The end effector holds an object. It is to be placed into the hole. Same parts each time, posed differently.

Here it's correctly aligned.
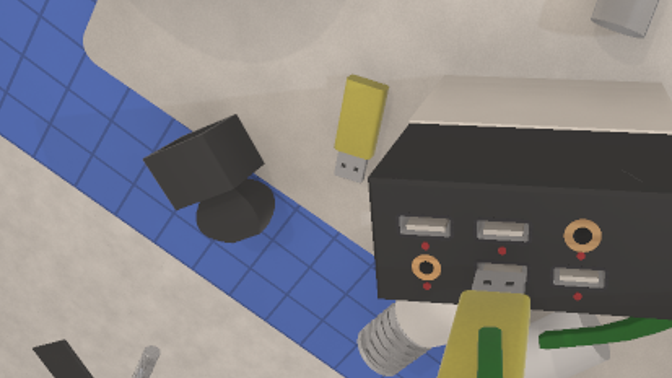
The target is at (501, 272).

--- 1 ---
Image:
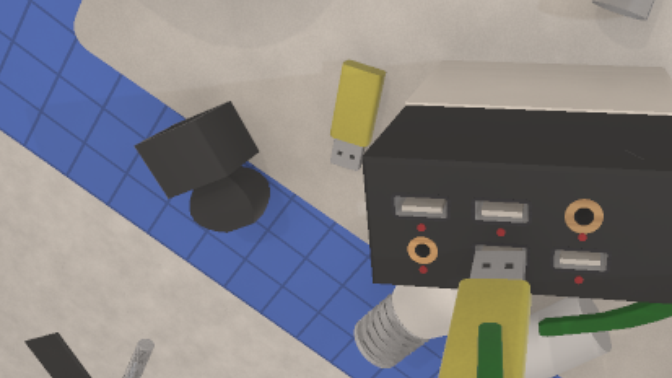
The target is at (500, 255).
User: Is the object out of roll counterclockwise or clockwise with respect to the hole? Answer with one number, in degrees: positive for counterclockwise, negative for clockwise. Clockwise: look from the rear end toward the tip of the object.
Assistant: 4
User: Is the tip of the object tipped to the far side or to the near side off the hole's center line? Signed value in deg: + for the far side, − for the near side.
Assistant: -10

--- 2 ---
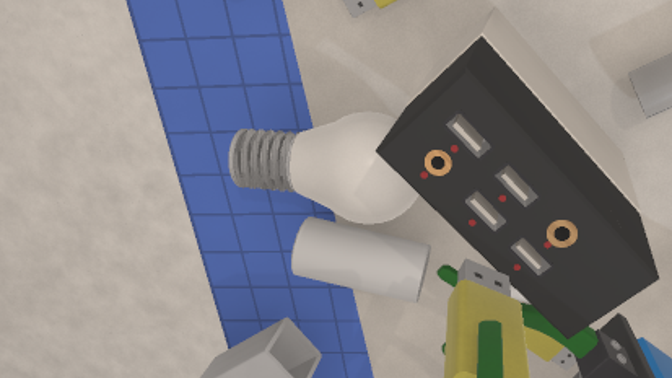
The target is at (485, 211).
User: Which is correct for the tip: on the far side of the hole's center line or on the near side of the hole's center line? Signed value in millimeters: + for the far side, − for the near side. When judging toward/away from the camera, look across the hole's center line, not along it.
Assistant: 3.7
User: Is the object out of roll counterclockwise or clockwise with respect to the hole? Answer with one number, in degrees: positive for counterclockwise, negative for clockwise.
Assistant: 20
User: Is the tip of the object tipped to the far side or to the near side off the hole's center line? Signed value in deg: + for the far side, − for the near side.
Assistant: 0

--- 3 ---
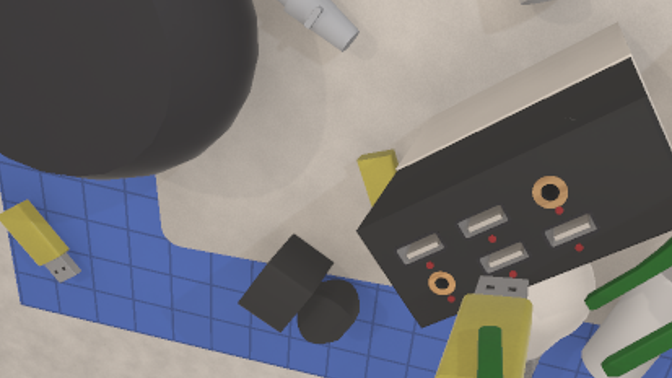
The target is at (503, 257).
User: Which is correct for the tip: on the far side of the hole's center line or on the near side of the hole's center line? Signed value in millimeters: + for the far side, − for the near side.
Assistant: 0.7
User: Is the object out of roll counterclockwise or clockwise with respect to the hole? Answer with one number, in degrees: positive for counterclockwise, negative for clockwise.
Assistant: -29
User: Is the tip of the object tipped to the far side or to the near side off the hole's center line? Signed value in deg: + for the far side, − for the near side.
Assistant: 3

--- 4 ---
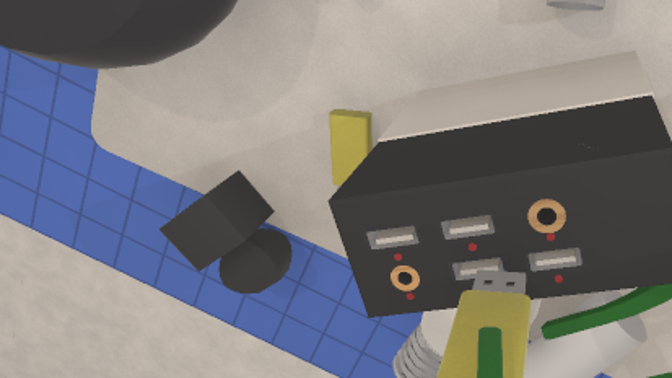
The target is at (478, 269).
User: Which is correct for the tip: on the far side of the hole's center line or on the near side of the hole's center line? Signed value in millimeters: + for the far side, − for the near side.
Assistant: 0.4
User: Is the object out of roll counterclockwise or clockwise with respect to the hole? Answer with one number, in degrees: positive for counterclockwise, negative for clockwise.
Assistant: -13
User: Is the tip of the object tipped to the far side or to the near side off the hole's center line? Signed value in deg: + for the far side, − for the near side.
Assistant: 0
